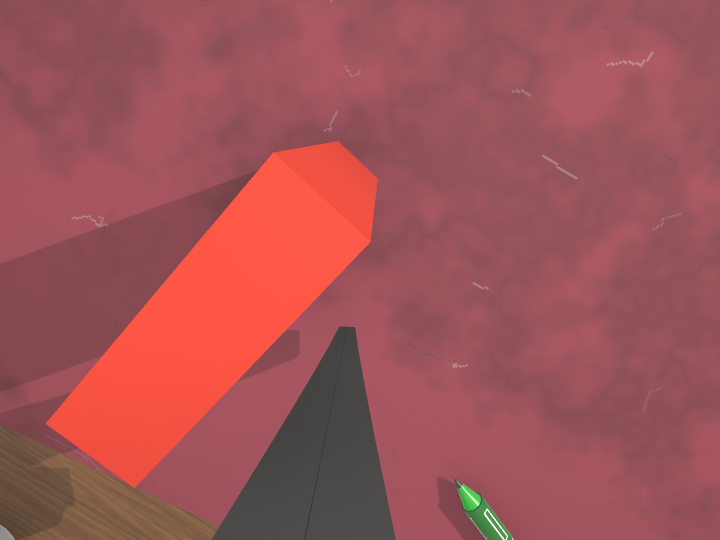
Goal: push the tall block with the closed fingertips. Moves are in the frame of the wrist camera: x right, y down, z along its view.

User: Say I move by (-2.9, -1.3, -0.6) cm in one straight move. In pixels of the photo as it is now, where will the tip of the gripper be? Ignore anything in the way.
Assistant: (256, 300)

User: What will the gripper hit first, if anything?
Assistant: The tall block

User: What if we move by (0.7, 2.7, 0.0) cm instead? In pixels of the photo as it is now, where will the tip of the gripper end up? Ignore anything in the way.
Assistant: (370, 421)

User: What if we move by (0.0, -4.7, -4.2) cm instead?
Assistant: (342, 171)
